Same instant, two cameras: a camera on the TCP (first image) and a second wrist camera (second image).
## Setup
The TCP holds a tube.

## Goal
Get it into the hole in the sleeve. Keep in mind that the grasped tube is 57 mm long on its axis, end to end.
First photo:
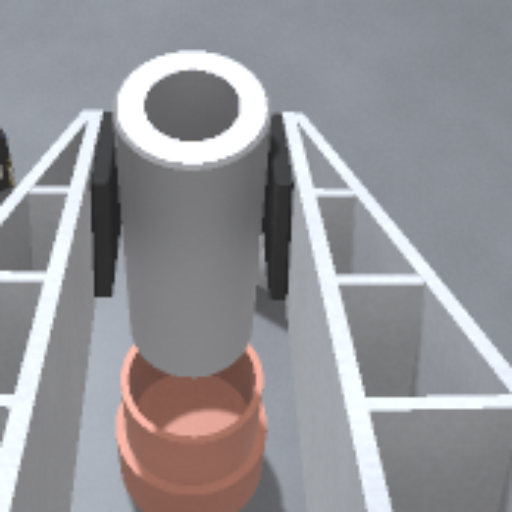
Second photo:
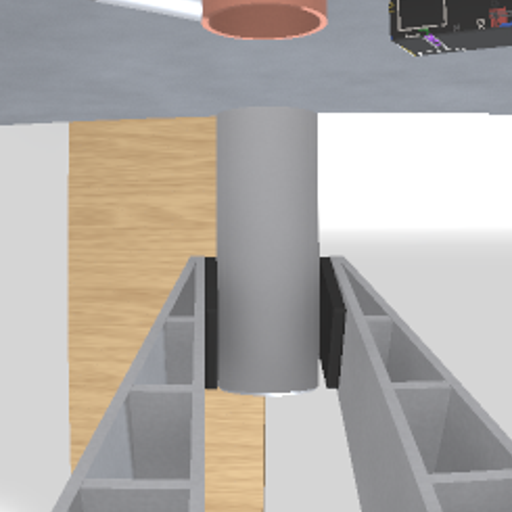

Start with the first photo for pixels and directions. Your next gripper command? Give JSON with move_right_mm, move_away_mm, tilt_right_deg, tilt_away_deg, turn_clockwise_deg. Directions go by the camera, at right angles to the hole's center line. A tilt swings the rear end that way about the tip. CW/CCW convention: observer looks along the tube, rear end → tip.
{"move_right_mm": 0.2, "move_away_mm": 0.0, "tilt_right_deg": 0, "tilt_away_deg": 0, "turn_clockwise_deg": 0}
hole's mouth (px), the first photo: (192, 378)
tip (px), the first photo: (191, 323)
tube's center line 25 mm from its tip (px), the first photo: (191, 241)
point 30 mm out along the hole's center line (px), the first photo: (193, 294)
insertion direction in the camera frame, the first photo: [0.00, 0.61, 0.79]
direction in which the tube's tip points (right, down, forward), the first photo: [0.00, 0.61, 0.79]
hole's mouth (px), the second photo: (264, 22)
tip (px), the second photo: (266, 116)
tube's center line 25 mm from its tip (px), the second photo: (267, 235)
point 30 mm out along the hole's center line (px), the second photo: (266, 161)
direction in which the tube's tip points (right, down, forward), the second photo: [0.00, -1.00, 0.01]
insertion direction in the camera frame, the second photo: [0.00, -1.00, 0.01]
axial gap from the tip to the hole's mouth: 20 mm
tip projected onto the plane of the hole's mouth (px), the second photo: (265, 23)
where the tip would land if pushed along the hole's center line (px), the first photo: (190, 378)

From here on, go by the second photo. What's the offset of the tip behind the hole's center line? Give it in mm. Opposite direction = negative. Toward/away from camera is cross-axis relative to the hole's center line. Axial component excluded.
0
